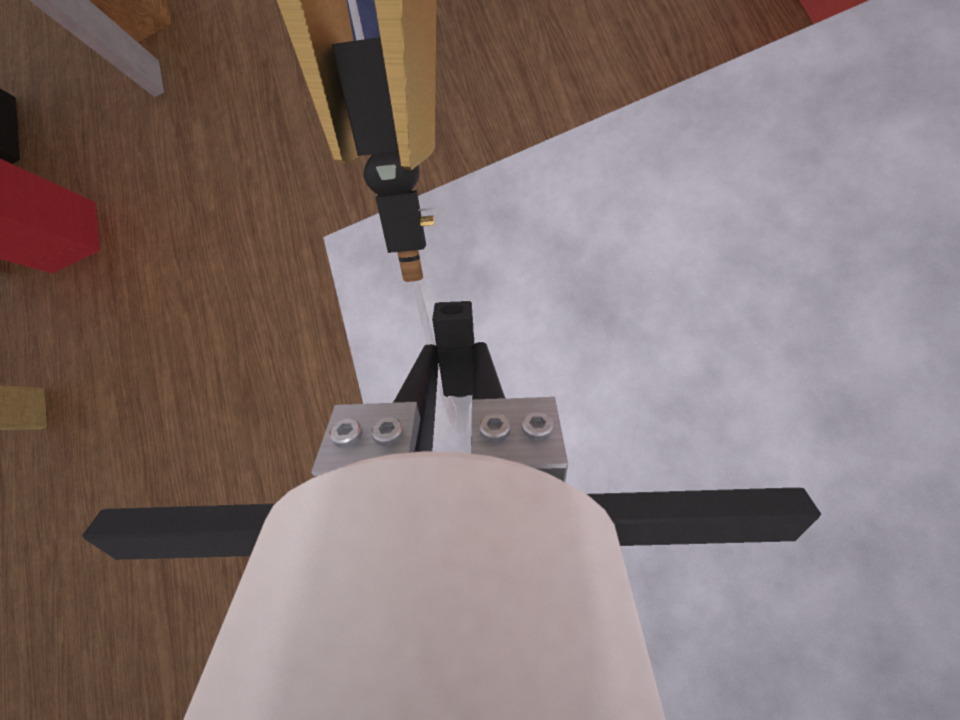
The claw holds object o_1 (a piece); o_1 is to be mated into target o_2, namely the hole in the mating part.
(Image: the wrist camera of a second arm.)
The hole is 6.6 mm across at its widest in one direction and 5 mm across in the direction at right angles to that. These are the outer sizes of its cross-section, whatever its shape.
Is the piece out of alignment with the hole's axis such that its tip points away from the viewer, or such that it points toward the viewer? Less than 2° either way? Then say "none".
Toward
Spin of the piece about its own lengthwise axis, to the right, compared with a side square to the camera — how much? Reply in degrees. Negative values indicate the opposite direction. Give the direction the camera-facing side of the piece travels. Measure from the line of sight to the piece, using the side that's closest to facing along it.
-14
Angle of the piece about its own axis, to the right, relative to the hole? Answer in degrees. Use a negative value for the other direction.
-1
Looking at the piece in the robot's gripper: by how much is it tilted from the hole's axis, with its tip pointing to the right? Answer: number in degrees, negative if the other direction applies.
2
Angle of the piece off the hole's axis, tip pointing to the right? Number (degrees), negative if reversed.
2
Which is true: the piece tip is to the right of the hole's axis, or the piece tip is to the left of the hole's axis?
Left
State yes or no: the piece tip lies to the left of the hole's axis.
Yes
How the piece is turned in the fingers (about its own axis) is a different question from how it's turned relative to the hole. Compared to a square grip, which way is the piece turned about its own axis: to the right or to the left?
Right
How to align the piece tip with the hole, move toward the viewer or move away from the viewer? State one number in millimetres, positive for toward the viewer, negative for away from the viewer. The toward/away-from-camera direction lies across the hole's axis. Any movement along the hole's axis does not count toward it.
10.7
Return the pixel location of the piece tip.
(413, 279)
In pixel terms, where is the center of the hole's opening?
(452, 309)
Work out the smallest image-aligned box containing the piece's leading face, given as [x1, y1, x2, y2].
[403, 276, 423, 282]
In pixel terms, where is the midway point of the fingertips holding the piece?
(386, 158)
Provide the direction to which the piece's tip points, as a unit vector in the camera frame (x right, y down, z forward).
[0.11, 0.85, 0.51]
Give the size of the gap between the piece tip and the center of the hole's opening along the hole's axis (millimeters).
4.8 mm
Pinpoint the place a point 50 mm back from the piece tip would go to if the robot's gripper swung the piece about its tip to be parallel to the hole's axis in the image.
(375, 57)
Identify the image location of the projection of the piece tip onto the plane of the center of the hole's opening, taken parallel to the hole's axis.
(416, 294)
